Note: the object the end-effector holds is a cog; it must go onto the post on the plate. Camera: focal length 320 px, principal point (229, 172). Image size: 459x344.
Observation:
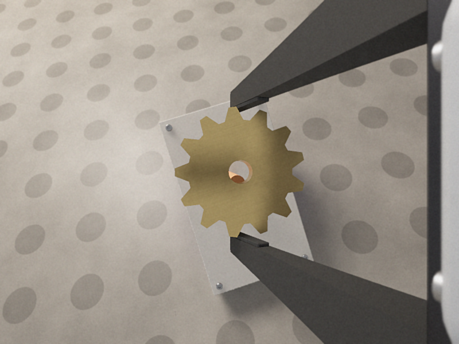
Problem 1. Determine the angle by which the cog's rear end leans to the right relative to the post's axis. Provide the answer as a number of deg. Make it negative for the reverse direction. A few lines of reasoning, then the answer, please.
Leading end at (238, 171)
10 mm back along its center line: (240, 171)
If it were straight, that would be at (240, 172)
The difference has a component of 0.4 px to the left
At about 2.32 px/mm, that's 0.4 / 2.32 = 0.2 mm
Its rear end leans asin(0.2 / 10) = 1° that way, so its leading end points to the right
Answer: -1
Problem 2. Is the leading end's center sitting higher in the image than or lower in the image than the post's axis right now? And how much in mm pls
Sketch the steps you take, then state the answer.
Leading end at (238, 171), post at (237, 183)
Gap along the axis ≈ 5.0 mm
Pushed straight on, it lands at (237, 171)
Its miss has a component of 11.5 px toward the top of the picture
Scale that way ≈ 2.1 px/mm
Offset = 11.5 / 2.1 = 5.5 mm
Answer: higher, 5.5 mm
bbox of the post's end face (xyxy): [229, 175, 245, 190]
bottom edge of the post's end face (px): (237, 191)
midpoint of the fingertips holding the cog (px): (234, 171)
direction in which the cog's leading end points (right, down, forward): [-0.05, 0.00, 1.00]
